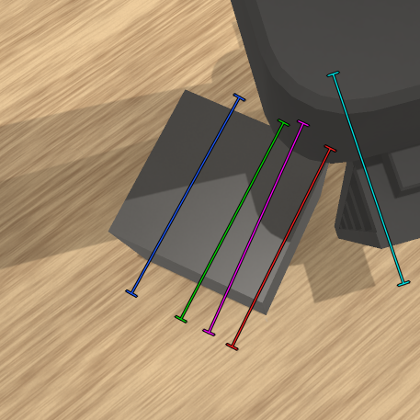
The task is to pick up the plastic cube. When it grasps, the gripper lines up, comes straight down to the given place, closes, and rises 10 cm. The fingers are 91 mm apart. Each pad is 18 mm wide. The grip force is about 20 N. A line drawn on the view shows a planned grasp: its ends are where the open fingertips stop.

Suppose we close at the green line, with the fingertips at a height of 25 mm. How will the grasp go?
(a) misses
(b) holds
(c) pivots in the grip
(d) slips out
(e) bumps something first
b
